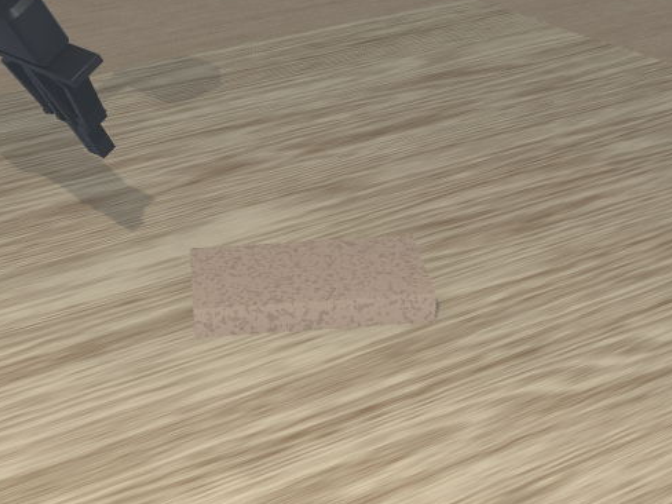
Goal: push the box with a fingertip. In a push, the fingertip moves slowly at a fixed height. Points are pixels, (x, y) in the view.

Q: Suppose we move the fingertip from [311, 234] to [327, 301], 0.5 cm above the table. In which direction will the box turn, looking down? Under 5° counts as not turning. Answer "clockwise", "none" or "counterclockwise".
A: clockwise
